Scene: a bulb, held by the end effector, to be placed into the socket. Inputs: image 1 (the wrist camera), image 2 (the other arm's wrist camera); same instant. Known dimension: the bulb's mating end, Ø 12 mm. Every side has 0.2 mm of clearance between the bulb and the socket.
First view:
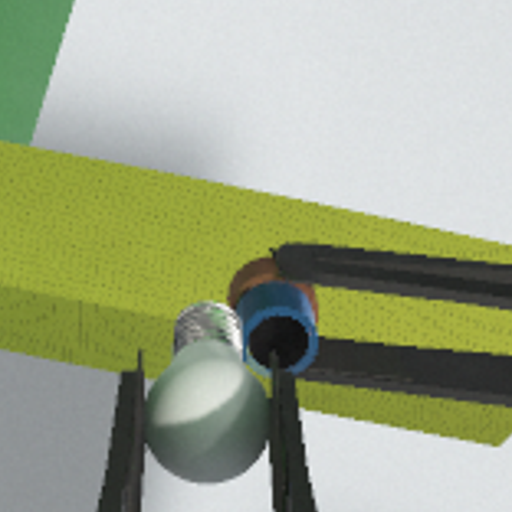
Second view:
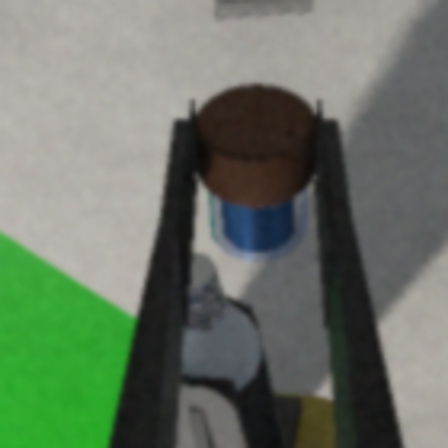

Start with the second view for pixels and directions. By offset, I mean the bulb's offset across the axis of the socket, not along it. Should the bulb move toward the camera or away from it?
toward
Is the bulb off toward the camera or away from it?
away
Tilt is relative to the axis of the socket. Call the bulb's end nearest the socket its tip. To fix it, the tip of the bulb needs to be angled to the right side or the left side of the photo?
It needs to be angled to the right side.
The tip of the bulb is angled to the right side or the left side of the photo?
It is angled to the left side.
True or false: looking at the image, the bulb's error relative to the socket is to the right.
False
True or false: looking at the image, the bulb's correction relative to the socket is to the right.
True
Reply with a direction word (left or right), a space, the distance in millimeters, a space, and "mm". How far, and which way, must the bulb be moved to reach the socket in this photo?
right 13.8 mm
